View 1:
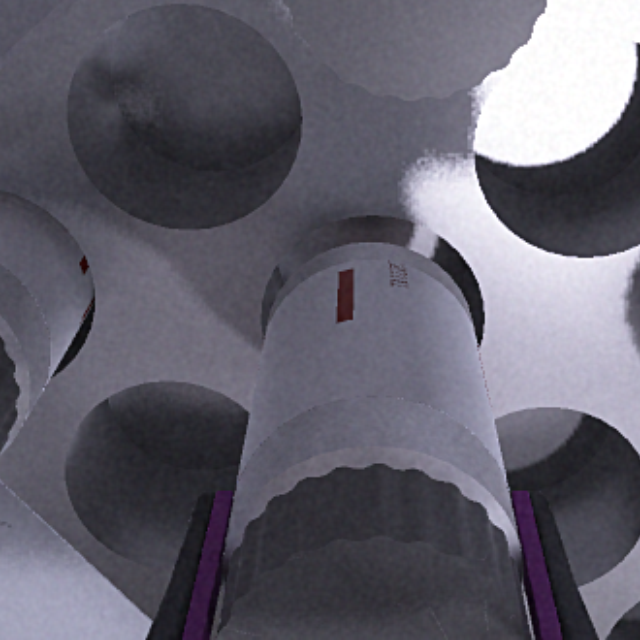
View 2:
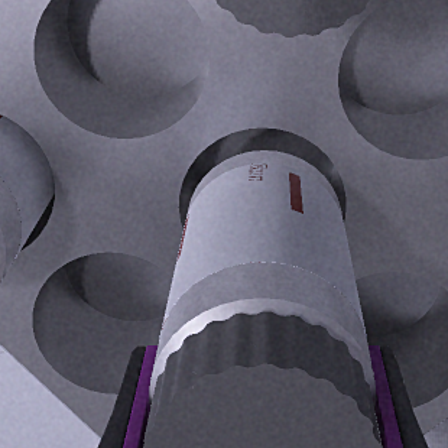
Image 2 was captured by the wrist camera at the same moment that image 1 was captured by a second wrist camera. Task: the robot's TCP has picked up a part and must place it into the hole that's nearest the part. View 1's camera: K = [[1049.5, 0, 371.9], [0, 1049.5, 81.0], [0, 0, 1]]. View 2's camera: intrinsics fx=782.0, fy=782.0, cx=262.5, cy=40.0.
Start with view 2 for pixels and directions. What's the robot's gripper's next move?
It's lined up and straight, so guide it straight in.
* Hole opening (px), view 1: (372, 320)
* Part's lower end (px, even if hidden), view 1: (370, 332)
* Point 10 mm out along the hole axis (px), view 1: (372, 348)
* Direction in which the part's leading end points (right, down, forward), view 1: [-0.01, -0.24, 0.97]
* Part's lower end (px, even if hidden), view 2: (264, 218)
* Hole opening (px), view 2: (262, 206)
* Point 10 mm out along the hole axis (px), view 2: (262, 226)
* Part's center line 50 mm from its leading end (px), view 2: (263, 357)
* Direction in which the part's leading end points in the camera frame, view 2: [0.01, -0.24, 0.97]
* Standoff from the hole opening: 5.3 mm
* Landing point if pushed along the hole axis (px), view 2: (264, 208)
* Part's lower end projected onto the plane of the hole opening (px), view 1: (370, 318)
